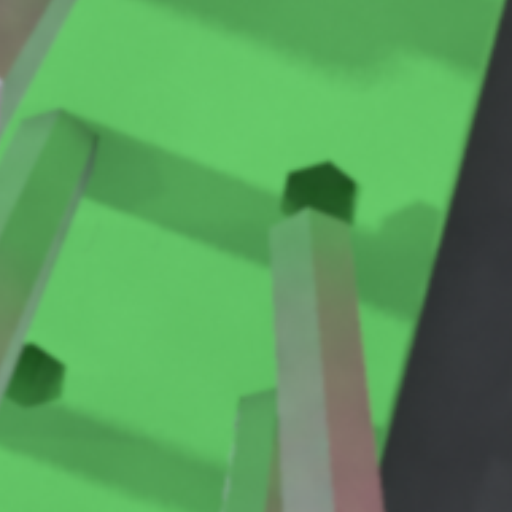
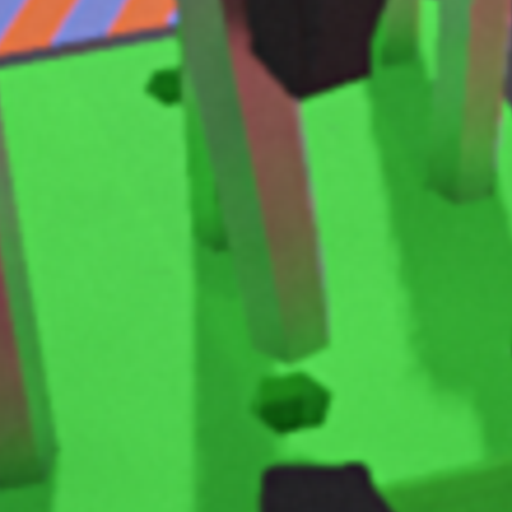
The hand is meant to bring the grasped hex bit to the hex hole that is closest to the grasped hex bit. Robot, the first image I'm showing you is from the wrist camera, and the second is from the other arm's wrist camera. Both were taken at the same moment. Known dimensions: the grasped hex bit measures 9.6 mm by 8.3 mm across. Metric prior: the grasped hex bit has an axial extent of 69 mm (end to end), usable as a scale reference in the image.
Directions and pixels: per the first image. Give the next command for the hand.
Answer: Tilt the grasped hex bit's rear end 6 degrees left and 9 degrees closer to the camera, pivoting on its tip. Roll it 13 degrees clockwise, as seen from its rear end. Move the grasped hex bit 0.8 mm right. Then slide it straight in.
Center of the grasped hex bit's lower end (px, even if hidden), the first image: (309, 240)
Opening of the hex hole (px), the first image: (320, 198)
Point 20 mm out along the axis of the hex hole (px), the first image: (312, 290)
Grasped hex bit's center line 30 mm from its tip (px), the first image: (326, 447)
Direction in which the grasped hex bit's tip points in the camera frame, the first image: [-0.09, -0.60, 0.79]
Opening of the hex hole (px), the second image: (291, 402)
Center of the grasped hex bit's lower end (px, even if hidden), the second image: (292, 331)
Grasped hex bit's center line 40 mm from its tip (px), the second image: (245, 75)
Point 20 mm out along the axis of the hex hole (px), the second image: (291, 275)
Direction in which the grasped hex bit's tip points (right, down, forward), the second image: [0.21, 0.66, 0.72]
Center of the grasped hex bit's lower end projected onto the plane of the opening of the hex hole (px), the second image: (292, 396)
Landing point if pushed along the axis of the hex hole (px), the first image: (313, 194)

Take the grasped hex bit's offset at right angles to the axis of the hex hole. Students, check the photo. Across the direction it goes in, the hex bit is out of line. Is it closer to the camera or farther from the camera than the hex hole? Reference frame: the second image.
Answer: Farther

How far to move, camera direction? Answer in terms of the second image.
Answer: 0.9 mm toward the camera.

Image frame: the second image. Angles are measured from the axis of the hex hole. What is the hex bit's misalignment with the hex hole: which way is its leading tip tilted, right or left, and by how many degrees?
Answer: Right, 6 degrees

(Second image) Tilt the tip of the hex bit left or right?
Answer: Left
